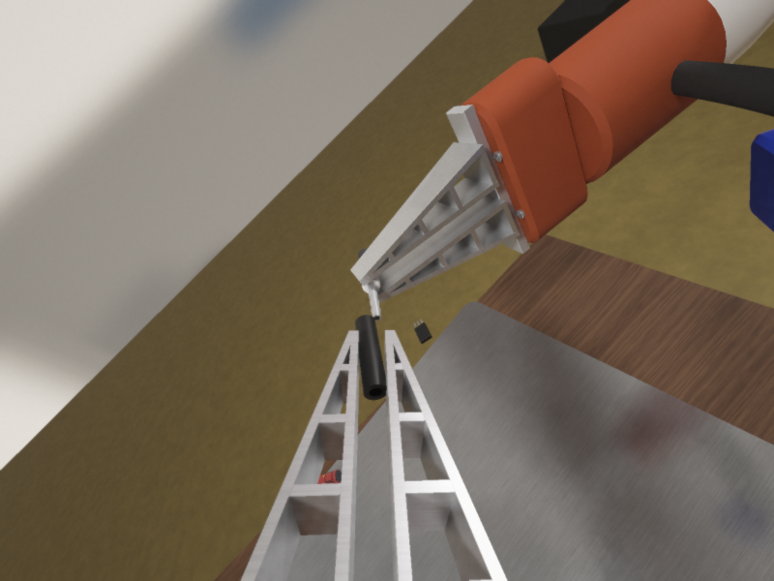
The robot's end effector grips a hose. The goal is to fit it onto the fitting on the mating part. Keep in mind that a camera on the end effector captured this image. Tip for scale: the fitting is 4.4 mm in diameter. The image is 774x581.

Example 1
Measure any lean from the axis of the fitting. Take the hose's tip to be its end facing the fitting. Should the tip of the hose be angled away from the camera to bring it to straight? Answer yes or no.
yes
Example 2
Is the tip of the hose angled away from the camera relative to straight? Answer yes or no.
no
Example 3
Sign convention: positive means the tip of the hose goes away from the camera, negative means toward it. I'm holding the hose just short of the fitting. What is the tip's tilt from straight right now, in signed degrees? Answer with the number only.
-4
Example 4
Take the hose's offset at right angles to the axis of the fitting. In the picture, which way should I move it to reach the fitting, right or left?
right
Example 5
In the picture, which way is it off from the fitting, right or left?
left
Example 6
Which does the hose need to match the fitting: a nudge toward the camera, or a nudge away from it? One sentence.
It needs a nudge away from the camera.
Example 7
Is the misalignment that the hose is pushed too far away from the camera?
No
